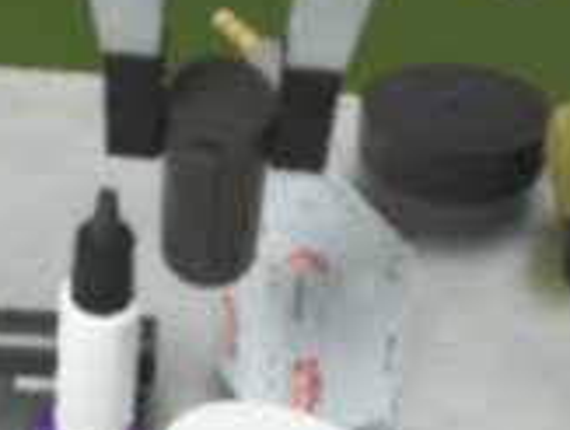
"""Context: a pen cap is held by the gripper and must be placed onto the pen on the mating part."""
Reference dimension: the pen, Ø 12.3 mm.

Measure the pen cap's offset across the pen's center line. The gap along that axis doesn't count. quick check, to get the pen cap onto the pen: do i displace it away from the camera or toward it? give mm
away from the camera, 18 mm
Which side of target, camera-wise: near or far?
Near.
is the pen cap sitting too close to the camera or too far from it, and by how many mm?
too close to the camera, 18 mm
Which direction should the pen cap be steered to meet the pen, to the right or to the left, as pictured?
It should be steered to the left.
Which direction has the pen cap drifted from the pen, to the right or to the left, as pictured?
It has drifted to the right.
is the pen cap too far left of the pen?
no
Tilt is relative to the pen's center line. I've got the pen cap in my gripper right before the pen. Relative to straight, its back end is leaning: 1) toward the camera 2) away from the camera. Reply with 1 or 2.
1
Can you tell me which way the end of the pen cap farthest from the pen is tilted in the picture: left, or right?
Left
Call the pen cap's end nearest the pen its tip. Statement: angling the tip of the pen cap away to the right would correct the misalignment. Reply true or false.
false
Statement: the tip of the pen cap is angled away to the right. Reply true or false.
true
